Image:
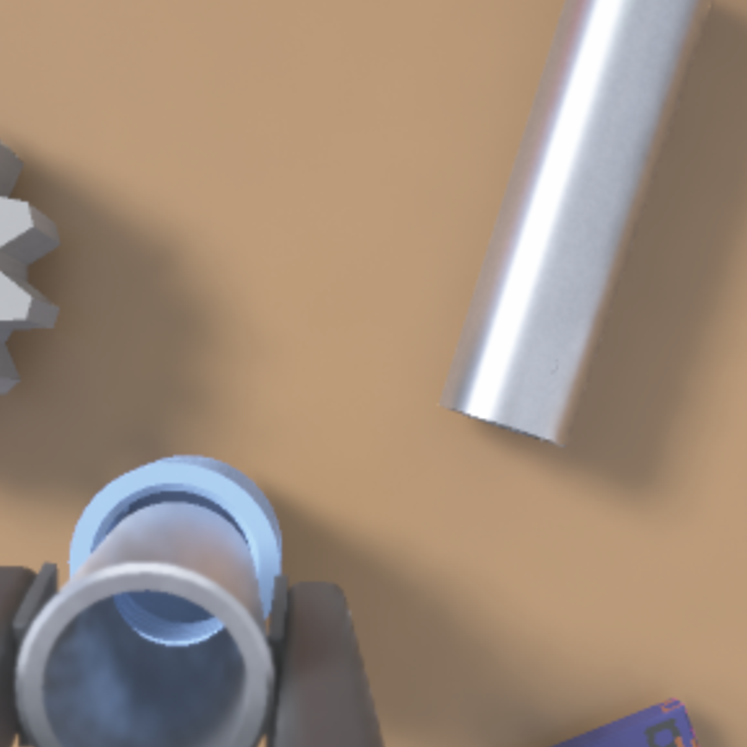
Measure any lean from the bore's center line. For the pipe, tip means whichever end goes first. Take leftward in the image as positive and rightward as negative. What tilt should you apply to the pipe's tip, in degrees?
-2°

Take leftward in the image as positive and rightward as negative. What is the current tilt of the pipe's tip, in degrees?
2°

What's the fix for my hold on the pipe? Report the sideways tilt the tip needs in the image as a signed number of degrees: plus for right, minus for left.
2°

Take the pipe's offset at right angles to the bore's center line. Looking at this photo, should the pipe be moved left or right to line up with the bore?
It should be moved left.

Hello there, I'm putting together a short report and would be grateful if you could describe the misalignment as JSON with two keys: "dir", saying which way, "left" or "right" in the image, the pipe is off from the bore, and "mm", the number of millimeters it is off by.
{"dir": "right", "mm": 1}

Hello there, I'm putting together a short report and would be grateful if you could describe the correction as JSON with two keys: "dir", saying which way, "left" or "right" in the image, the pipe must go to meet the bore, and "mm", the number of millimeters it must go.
{"dir": "left", "mm": 1}
